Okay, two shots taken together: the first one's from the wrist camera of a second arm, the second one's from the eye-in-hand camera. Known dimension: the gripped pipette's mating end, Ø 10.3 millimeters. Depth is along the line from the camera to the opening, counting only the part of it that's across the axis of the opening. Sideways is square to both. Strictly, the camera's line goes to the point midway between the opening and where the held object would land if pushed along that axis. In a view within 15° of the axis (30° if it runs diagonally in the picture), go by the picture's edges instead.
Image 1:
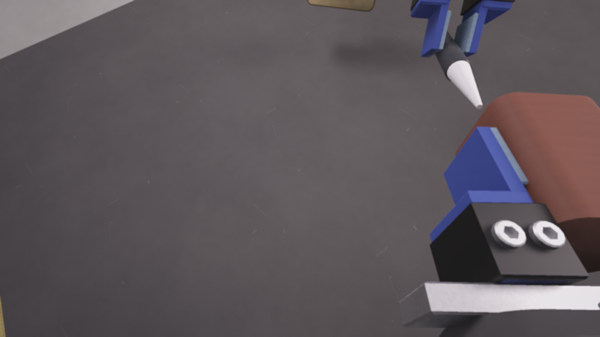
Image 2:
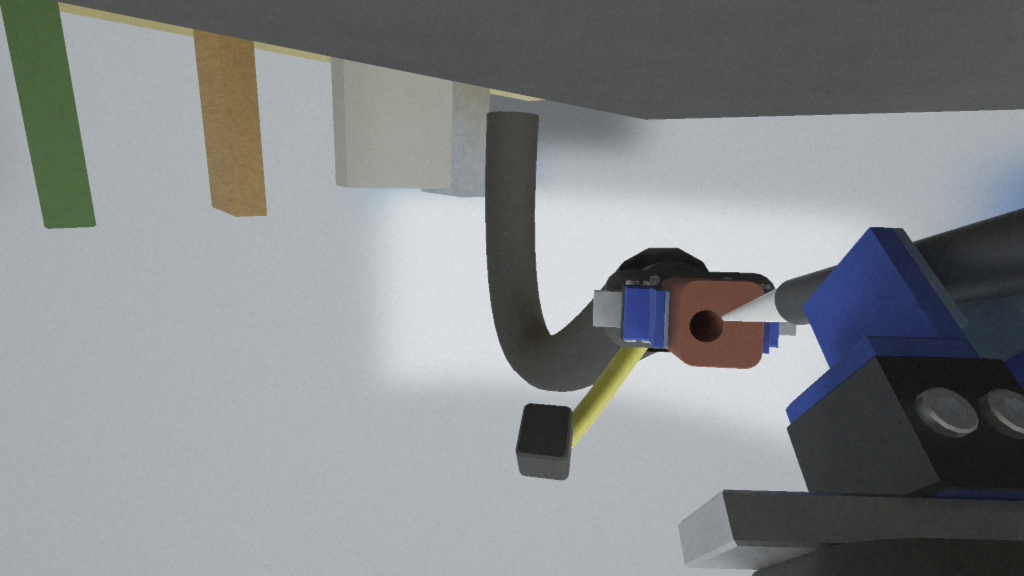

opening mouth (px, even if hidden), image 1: [500, 128]
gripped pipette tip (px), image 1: [479, 106]
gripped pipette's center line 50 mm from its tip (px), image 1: [453, 63]
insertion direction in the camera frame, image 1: [-0.09, 0.79, -0.61]
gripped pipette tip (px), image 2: [725, 317]
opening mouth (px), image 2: [706, 326]
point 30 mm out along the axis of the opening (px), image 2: [734, 337]
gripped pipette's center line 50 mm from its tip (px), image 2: [825, 295]
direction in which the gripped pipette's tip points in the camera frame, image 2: [-0.02, 0.17, 0.98]
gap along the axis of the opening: 1.78 cm
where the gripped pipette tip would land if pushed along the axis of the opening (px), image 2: [709, 313]
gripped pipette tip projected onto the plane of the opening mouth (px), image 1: [495, 139]
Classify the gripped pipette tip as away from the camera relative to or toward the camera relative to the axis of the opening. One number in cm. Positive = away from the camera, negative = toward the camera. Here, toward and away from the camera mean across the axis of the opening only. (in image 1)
0.43
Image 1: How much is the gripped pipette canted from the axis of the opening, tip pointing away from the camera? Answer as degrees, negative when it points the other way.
-14
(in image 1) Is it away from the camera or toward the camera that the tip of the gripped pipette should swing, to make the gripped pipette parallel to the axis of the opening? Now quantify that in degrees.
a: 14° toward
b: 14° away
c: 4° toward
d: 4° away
b
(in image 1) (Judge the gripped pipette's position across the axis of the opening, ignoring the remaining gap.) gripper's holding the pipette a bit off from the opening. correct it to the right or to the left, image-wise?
to the right
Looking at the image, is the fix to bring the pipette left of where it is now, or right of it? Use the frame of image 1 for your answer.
The fix is to bring it right.
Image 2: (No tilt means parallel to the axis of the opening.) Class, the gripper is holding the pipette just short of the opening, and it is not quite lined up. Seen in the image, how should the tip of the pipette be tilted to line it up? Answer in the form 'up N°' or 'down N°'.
up 14°
